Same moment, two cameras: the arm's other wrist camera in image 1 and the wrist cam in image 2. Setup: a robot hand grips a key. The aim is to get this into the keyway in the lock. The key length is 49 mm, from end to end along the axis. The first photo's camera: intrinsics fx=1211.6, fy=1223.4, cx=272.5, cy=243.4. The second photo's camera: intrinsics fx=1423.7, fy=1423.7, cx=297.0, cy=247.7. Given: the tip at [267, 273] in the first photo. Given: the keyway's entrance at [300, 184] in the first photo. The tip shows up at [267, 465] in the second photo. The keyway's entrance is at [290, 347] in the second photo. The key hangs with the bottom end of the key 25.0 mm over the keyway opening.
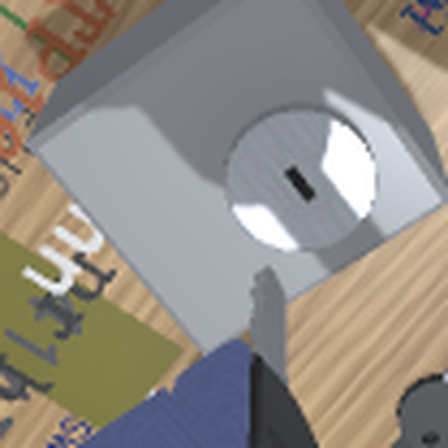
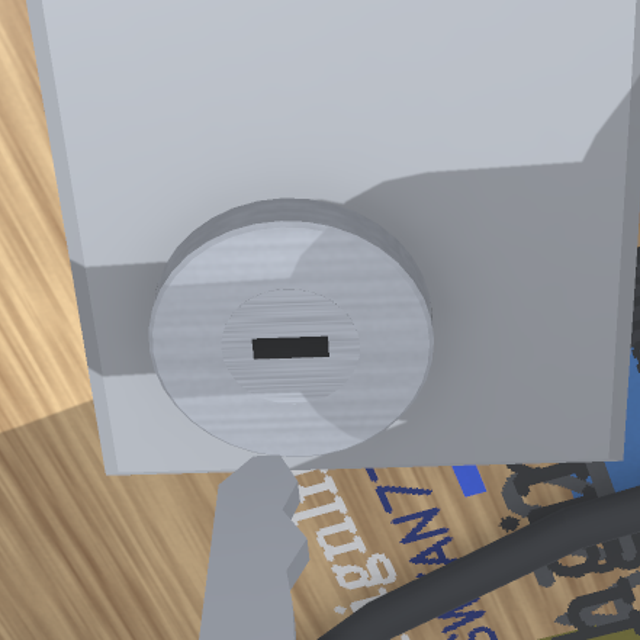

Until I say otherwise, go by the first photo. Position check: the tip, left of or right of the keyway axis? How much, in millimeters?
6 mm left

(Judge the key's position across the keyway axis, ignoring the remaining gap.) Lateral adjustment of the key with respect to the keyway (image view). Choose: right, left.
Right

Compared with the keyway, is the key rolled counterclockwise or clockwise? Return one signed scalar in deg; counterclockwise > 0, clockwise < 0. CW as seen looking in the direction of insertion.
2

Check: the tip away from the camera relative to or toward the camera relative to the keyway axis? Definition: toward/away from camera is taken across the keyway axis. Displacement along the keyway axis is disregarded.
Away
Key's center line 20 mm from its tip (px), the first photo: [267, 340]
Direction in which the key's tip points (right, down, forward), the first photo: [0.00, -0.43, 0.90]
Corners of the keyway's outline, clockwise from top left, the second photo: [251, 338], [328, 335], [329, 356], [253, 359]
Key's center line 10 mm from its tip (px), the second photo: [260, 562]
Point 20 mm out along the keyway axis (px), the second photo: [280, 493]
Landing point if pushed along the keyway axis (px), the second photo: [282, 282]
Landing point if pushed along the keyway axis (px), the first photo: [268, 207]
